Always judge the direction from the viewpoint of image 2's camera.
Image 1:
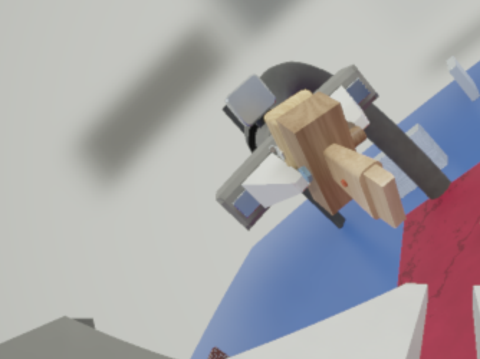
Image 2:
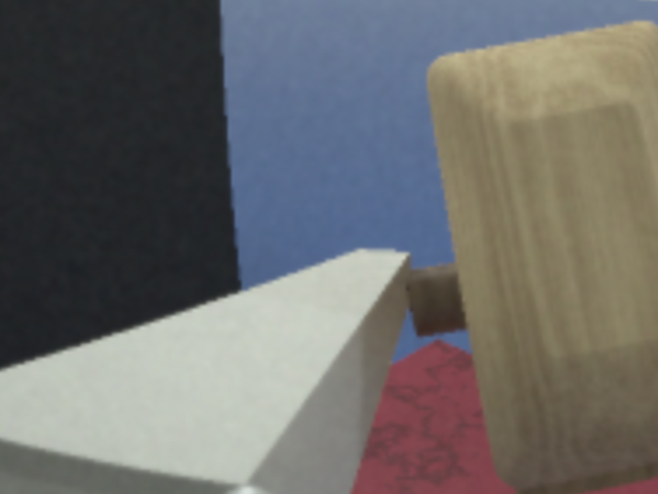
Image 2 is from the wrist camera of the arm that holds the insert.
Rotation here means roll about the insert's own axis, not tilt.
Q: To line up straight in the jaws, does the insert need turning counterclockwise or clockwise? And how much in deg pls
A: clockwise, 12 degrees

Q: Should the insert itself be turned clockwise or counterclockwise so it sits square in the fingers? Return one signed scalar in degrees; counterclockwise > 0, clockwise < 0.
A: -12
